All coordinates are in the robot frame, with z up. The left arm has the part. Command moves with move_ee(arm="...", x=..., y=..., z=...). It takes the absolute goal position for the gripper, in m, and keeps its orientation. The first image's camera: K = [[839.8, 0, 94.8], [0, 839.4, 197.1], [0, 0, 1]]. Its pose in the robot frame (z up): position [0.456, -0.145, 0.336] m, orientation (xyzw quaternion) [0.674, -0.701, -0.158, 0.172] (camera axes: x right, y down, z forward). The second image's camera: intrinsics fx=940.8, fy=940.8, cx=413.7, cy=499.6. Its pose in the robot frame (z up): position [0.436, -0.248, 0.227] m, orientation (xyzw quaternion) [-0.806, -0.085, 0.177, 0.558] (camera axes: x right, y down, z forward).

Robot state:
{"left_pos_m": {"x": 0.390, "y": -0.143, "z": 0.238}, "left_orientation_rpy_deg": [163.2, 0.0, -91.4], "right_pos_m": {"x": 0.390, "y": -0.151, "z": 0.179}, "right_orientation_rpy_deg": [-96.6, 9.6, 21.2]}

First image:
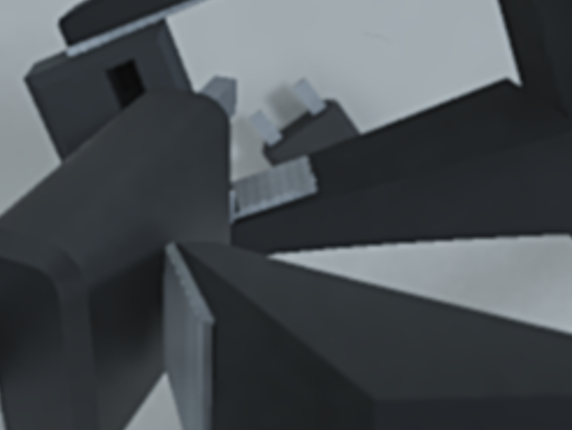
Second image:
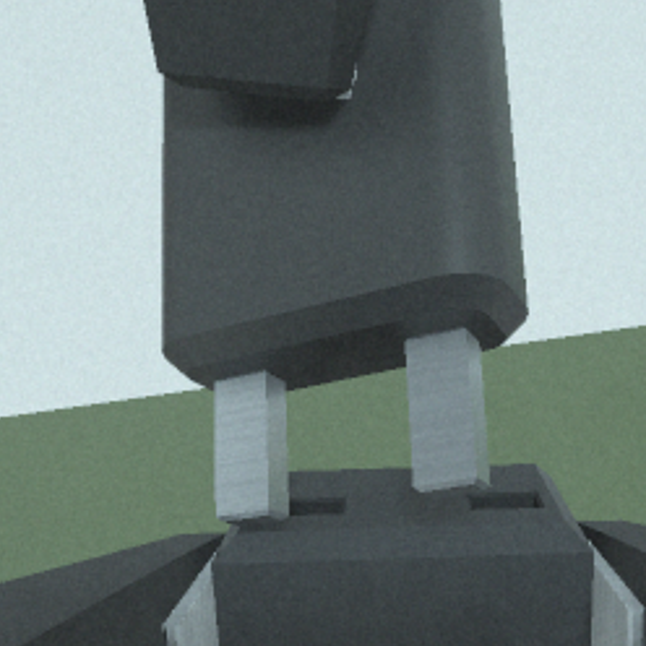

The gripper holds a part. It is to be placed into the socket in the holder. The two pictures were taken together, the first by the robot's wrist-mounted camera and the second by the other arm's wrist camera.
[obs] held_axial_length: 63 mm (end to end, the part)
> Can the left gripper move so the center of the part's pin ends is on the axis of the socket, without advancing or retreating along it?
move_ee(arm="left", x=0.391, y=-0.129, z=0.237)
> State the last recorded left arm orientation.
[163.2, 0.0, -91.4]
